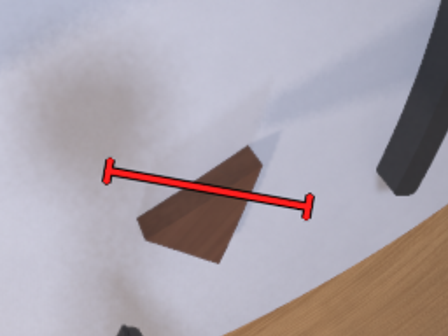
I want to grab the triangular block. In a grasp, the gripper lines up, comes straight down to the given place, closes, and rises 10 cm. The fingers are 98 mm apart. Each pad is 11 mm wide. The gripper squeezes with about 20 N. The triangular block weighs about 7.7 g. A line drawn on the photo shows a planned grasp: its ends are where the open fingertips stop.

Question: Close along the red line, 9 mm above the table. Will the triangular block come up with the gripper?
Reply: Yes
